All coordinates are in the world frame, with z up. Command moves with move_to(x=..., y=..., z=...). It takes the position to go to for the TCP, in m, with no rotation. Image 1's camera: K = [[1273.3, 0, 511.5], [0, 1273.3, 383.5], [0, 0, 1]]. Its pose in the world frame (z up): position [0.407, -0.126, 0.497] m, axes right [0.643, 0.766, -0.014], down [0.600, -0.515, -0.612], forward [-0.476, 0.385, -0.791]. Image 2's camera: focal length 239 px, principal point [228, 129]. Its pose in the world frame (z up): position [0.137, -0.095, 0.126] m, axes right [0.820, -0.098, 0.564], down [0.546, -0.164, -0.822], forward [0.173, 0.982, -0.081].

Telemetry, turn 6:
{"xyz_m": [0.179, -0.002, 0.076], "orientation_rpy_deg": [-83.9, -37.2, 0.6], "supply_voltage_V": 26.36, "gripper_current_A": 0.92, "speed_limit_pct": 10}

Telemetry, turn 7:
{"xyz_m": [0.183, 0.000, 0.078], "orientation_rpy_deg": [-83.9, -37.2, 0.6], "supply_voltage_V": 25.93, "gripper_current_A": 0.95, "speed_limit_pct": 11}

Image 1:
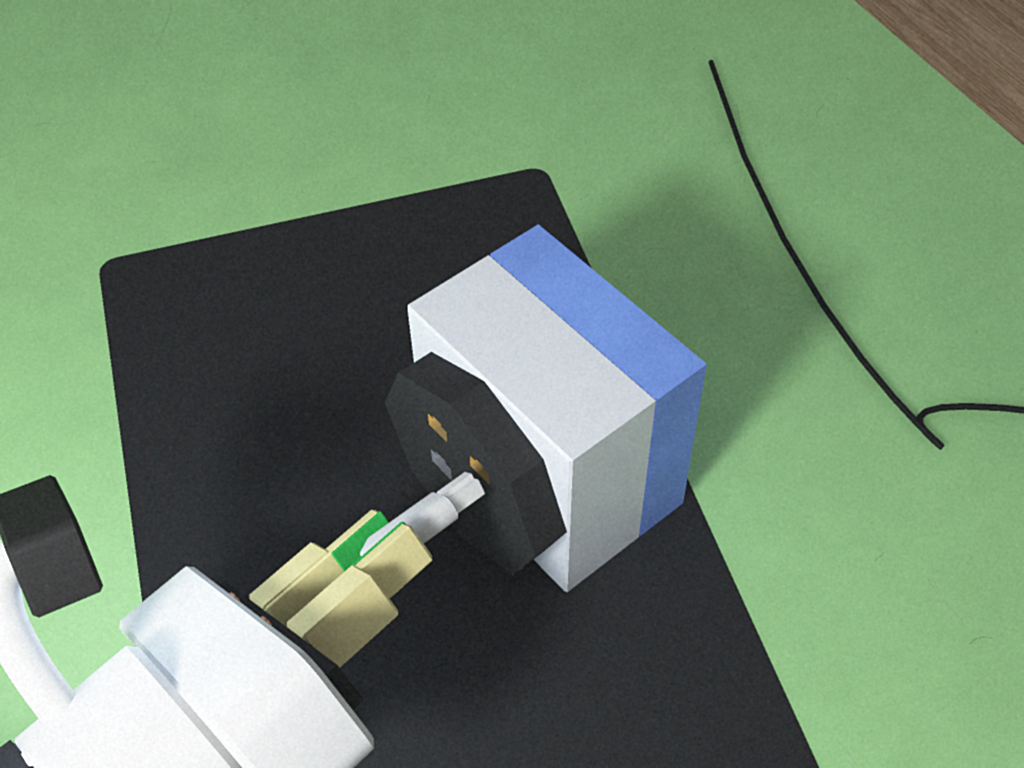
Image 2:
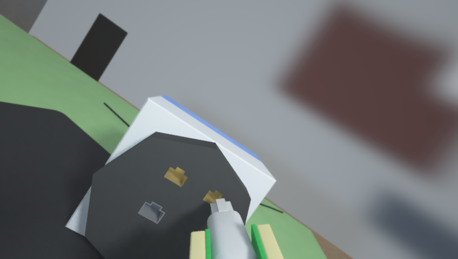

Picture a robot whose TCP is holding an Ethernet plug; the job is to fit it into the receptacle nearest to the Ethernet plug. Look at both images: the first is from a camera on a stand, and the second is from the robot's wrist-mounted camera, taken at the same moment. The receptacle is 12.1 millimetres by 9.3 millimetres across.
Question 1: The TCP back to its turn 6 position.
move_to(x=0.179, y=-0.002, z=0.076)
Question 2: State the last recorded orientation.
[-83.9, -37.2, 0.6]
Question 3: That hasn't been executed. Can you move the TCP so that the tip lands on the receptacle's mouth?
move_to(x=0.179, y=0.006, z=0.078)
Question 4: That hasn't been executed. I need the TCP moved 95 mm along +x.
move_to(x=0.278, y=0.000, z=0.078)
